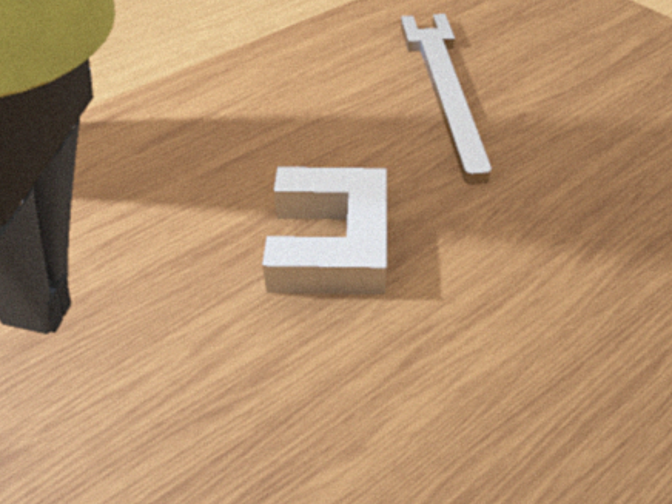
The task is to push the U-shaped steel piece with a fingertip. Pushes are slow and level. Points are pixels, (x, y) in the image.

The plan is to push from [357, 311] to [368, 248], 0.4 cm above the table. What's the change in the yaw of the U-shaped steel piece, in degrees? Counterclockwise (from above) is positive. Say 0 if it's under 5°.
21
